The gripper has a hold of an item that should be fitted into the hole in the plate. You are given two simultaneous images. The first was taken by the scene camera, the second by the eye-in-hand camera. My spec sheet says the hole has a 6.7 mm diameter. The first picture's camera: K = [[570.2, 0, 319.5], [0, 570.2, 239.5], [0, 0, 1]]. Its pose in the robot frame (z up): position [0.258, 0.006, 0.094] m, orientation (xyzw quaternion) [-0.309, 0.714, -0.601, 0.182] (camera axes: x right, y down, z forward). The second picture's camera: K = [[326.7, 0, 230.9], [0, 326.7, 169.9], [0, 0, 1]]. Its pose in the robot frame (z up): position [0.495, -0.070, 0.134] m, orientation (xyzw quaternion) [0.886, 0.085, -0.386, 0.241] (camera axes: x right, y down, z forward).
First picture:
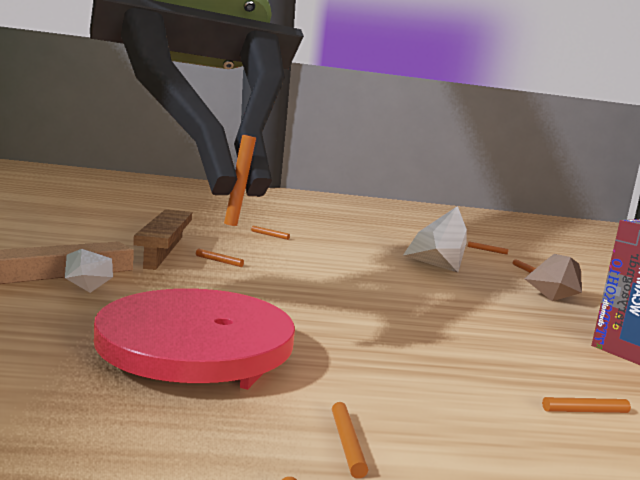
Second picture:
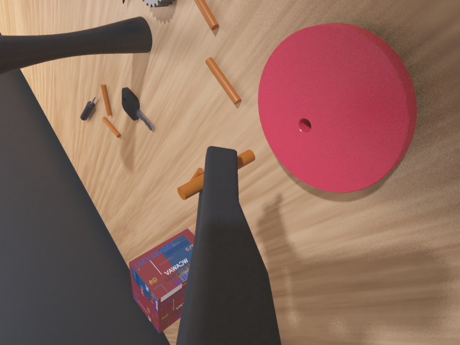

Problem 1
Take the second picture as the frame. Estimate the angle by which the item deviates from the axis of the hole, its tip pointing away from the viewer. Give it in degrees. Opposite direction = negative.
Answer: -7
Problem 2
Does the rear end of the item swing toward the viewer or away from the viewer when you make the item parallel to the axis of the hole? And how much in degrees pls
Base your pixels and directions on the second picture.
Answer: Toward, 7°
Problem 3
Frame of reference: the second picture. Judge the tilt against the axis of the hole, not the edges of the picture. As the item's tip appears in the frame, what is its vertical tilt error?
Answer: Tip tilted up
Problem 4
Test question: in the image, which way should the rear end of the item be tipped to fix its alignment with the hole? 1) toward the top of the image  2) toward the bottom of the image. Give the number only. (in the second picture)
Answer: 1
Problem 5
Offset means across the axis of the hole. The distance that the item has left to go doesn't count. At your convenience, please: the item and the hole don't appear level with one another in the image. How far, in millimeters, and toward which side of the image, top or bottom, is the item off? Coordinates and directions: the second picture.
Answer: Toward the bottom, 1 mm
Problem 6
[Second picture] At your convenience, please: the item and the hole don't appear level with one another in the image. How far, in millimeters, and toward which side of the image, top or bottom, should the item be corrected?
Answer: Toward the top, 1 mm
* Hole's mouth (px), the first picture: (223, 321)
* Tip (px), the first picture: (230, 224)
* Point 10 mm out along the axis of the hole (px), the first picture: (225, 296)
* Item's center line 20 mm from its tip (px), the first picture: (242, 170)
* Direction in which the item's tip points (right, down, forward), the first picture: [-0.23, 0.96, 0.17]
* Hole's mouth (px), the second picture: (304, 125)
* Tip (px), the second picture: (250, 155)
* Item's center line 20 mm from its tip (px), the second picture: (210, 177)
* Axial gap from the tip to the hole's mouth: 37 mm
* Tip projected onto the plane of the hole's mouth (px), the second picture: (307, 128)
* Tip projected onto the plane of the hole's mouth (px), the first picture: (222, 319)
